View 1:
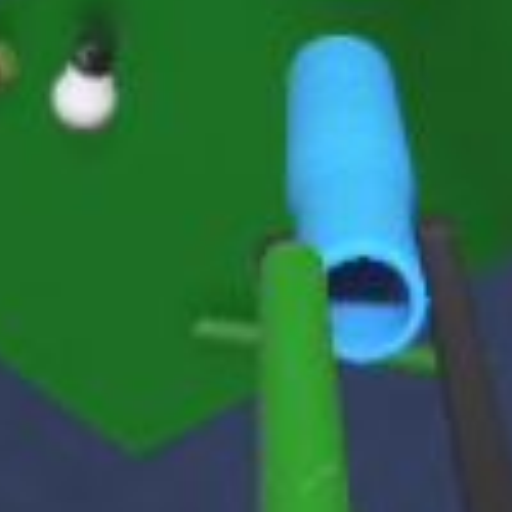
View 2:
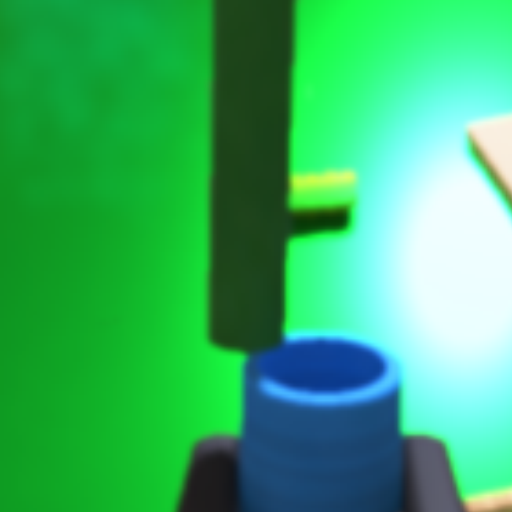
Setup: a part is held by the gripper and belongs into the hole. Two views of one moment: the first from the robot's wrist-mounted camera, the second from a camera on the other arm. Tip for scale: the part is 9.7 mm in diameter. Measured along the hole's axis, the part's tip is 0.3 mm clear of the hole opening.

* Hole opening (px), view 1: [362, 304]
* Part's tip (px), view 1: [292, 272]
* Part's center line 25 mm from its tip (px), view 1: [296, 351]
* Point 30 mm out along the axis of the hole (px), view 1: [372, 402]
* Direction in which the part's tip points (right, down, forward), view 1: [-0.05, -0.32, 0.95]
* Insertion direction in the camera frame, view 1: [-0.03, -0.30, 0.95]
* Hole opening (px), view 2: [322, 364]
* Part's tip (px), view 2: [247, 335]
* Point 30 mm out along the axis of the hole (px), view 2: [327, 104]
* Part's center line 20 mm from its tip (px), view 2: [250, 172]
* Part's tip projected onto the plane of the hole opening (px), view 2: [247, 337]
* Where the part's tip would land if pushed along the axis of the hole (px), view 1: [292, 271]

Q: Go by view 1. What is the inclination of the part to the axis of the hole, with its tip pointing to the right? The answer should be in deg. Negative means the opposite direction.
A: -1

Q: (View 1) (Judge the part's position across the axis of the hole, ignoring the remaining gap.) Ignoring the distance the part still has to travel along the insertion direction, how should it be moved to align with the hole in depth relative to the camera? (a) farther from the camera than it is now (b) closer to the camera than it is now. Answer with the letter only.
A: a
